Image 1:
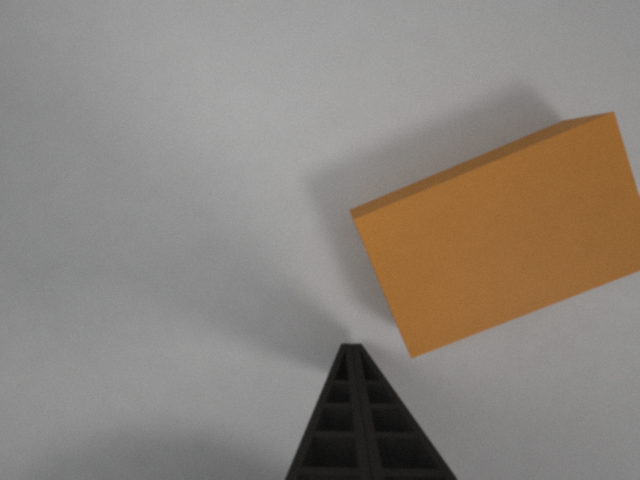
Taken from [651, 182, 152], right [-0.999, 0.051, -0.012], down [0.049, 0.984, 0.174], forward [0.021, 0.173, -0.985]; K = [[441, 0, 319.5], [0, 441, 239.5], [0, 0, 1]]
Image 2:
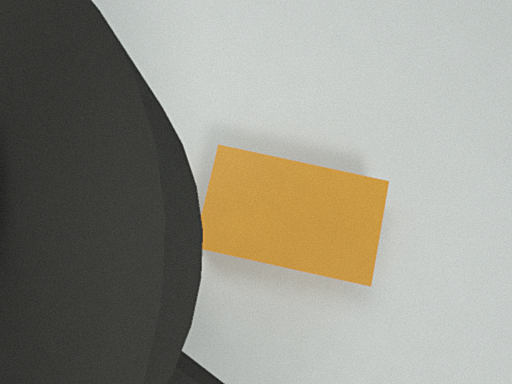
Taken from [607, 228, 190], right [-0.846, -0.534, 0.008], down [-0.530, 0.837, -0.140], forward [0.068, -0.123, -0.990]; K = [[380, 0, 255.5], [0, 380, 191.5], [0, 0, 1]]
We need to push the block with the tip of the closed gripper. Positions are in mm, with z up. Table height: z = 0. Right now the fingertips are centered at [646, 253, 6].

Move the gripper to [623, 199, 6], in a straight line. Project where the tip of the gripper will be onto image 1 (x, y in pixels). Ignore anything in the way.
[412, 210]

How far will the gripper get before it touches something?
About 16 mm

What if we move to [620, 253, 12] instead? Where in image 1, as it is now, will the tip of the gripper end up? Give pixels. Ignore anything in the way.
[427, 370]

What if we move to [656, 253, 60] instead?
[321, 473]
